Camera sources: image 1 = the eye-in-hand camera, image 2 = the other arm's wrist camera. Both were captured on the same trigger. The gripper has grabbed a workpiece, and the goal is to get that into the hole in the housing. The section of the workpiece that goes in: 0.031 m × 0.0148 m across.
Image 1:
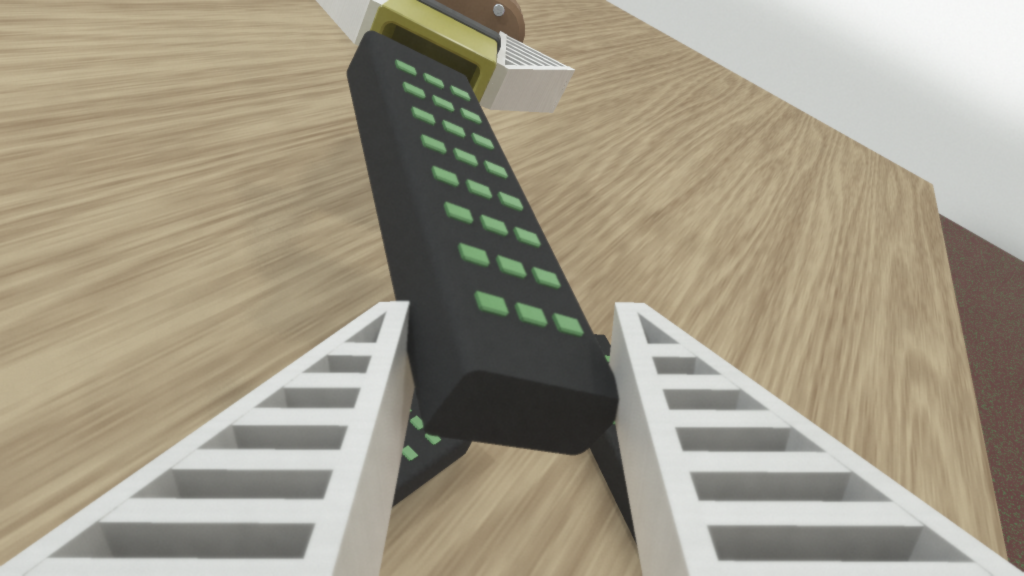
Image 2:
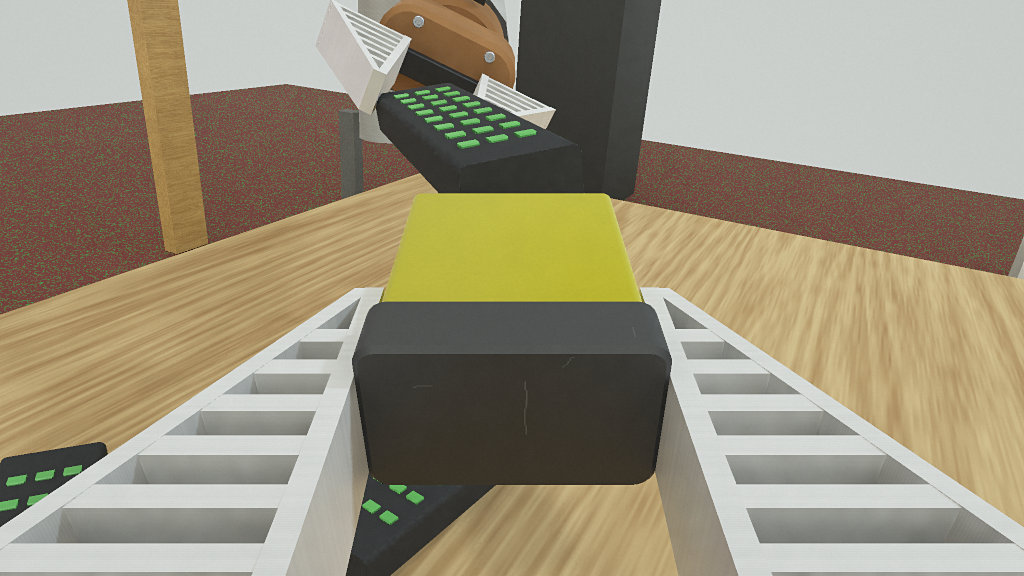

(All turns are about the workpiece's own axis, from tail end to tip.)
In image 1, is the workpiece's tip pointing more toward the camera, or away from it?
Away
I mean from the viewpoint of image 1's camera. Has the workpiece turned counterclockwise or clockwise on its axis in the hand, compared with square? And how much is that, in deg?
Clockwise, 33°
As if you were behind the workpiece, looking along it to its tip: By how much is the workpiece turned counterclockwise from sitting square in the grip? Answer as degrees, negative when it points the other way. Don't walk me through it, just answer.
-33
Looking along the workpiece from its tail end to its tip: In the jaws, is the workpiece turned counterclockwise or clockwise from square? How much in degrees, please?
Clockwise, 33°
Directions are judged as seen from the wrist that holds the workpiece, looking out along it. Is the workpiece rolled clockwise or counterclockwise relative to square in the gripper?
Clockwise
